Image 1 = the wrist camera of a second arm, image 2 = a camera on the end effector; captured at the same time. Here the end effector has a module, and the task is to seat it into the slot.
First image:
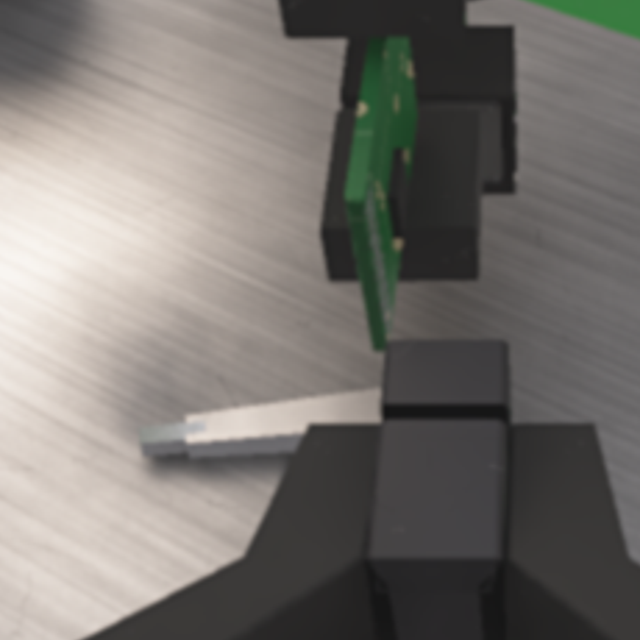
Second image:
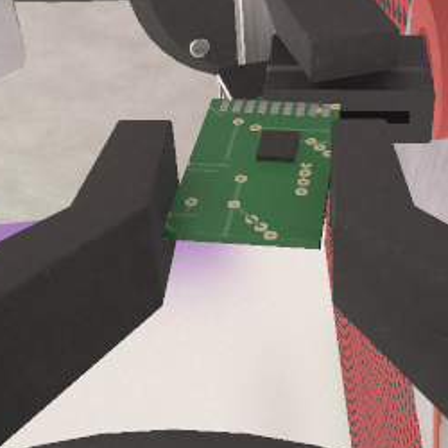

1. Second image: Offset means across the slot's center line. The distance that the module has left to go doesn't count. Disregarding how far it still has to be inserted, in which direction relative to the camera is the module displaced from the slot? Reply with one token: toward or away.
toward

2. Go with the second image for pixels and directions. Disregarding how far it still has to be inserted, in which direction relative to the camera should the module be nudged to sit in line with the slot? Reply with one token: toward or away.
away

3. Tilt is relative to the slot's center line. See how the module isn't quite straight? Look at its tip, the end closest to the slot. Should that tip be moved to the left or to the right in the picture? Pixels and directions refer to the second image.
Left

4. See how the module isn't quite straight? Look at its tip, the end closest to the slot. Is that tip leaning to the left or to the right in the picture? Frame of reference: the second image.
Right

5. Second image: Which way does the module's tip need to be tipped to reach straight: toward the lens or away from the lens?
Away from the lens, by 2.1°.

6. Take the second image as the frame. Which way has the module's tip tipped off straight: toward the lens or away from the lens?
Toward the lens, by 2.1°.

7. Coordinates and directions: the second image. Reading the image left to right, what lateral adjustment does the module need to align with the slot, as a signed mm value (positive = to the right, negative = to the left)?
+12.1 mm

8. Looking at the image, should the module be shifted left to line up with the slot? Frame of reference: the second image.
No
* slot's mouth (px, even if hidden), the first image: (456, 447)
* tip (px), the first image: (367, 282)
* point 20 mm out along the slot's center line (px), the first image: (464, 294)
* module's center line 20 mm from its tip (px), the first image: (389, 127)
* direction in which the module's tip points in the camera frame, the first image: [-0.04, 0.86, -0.51]
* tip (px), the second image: (276, 104)
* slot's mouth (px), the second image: (348, 116)
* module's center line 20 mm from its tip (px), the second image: (256, 179)
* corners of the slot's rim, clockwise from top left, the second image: (287, 110), (410, 111), (409, 123), (287, 122)
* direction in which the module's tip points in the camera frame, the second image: [0.11, -0.61, 0.79]
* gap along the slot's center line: 9.8 mm
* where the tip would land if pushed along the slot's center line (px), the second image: (279, 76)
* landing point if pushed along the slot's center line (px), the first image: (358, 362)
